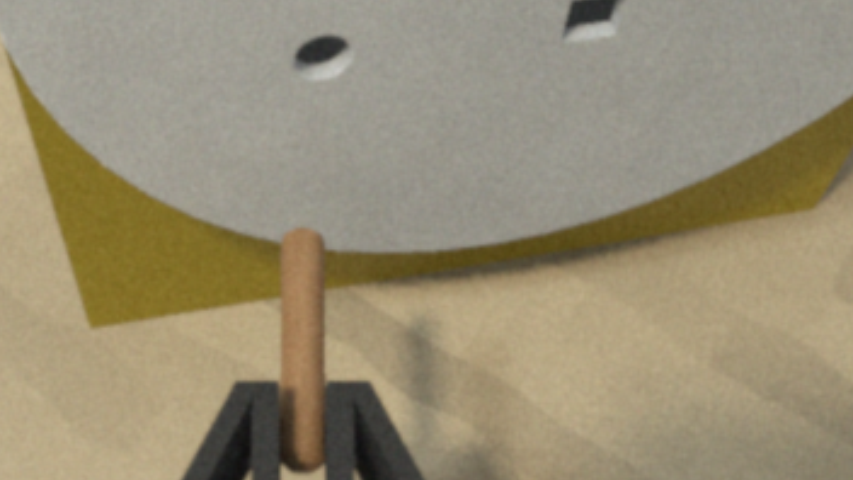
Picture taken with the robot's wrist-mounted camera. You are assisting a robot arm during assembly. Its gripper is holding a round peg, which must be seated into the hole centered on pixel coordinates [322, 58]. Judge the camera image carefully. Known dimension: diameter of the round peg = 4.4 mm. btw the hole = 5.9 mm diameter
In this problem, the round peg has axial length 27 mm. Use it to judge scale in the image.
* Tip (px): [302, 235]
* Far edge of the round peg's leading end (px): [305, 243]
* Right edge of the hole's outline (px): [350, 50]
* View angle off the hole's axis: 49°
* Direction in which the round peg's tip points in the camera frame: [0.00, -0.90, 0.43]
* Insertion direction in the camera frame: [-0.19, -0.89, 0.41]
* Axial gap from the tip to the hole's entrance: 14.6 mm
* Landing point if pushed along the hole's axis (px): [277, 125]
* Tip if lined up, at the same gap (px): [352, 172]

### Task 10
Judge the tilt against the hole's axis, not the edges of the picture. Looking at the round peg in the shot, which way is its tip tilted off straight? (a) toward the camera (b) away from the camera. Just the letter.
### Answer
b

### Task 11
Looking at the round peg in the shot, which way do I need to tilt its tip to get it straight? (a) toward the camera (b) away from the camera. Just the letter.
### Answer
a

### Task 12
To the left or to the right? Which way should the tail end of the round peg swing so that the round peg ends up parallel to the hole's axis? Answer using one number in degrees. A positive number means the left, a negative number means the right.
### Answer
-11

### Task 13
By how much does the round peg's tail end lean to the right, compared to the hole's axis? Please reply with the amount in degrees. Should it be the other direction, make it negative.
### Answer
-11

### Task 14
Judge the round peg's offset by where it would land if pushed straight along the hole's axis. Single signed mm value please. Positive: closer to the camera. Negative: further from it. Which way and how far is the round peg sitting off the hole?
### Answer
-8.4

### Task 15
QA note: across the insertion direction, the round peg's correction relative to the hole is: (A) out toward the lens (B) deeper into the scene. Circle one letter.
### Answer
A

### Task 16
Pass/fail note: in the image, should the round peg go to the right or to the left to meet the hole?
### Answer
To the right

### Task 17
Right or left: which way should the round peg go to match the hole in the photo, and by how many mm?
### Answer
Right, 6.3 mm
